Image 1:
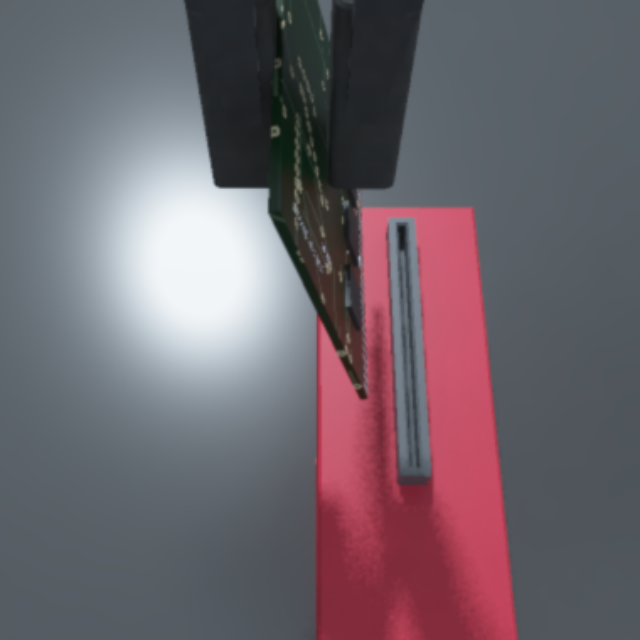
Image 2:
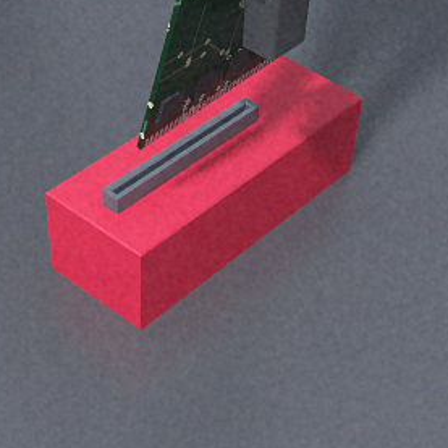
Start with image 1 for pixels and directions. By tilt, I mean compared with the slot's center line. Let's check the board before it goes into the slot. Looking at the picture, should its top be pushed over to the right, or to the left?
Right
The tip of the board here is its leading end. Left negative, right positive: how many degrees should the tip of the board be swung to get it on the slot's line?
-16°
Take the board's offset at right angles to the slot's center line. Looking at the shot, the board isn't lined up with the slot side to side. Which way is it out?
Left
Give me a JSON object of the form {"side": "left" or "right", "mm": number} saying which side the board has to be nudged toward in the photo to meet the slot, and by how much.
{"side": "right", "mm": 13.3}
